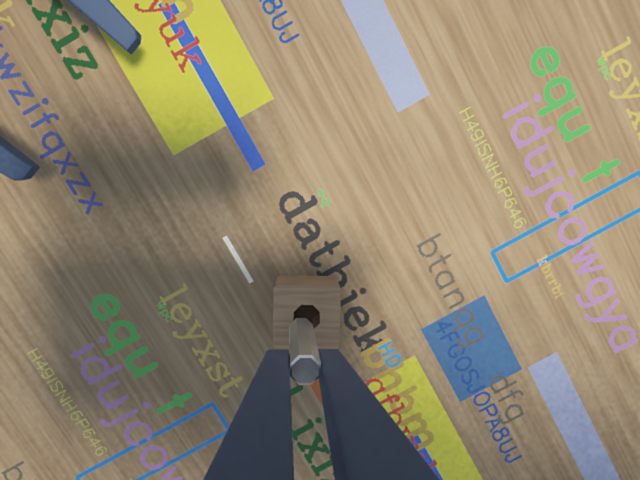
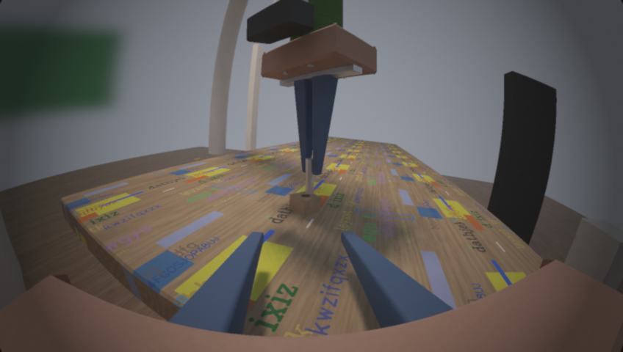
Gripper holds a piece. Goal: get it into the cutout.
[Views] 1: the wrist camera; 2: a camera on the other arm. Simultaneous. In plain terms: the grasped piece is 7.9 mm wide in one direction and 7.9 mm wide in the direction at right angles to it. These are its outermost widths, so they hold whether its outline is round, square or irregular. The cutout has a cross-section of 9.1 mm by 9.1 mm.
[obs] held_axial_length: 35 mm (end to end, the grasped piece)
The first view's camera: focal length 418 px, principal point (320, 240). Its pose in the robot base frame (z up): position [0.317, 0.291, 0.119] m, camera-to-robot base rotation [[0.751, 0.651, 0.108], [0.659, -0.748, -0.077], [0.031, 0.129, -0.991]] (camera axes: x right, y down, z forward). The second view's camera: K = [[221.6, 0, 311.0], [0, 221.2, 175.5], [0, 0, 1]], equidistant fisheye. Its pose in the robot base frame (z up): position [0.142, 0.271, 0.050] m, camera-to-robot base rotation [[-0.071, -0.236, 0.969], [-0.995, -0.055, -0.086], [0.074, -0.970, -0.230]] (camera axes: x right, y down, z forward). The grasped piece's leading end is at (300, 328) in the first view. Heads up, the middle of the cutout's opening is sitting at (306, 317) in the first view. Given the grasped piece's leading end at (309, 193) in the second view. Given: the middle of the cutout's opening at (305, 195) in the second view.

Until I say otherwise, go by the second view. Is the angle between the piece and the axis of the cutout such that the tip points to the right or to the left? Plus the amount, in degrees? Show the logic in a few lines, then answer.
Tip at (309, 193)
30 mm back along its center line: (309, 163)
If it were straight, that would be at (311, 163)
The difference has a component of 1.8 px to the left
At about 1.06 px/mm, that's 1.8 / 1.06 = 1.7 mm
Its tail end leans asin(1.7 / 30) = 3° that way, so its tip points to the right
Answer: 3° right
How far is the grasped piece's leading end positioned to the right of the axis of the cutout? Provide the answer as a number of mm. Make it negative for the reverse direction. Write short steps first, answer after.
Tip at (309, 193), cutout at (305, 195)
Gap along the axis ≈ 2.0 mm
Pushed straight in, it lands at (309, 195)
Its miss has a component of 3.7 px to the right
Scale that way ≈ 1.02 px/mm
Offset = 3.7 / 1.02 = 3.6 mm
Answer: 3.6
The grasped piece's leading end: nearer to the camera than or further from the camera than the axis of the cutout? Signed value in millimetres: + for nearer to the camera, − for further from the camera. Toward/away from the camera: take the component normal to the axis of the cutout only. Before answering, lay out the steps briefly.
The second view: tip at (309, 193), cutout at (305, 195)
The first view: tip at (300, 328), cutout at (306, 317)
Let g be the gap along the axis, d the offset away from the second view's camera, and s the offset to the right in the second view
s ≈ 3.6 mm
In the second view it looks 2.2 mm out along the axis: 0.95 g + 0.32 d = 2.2
In the first view it looks -1.9 mm across the axis (right is positive): 0.7 d - 0.71 s = -1.9
Solving: g = 2.0 mm, d = 0.9 mm
Answer: -0.9
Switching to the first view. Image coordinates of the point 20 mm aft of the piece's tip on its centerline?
(303, 350)
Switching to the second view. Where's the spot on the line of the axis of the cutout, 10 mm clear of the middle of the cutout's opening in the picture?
(306, 186)
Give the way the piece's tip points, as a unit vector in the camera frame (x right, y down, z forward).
[-0.02, 0.97, 0.22]
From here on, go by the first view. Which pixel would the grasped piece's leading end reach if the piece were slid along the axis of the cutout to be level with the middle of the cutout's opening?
(301, 326)
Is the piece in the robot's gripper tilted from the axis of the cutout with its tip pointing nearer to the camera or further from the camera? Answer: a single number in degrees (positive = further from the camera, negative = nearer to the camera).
2
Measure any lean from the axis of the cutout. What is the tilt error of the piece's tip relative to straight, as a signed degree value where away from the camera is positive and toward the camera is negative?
+2°
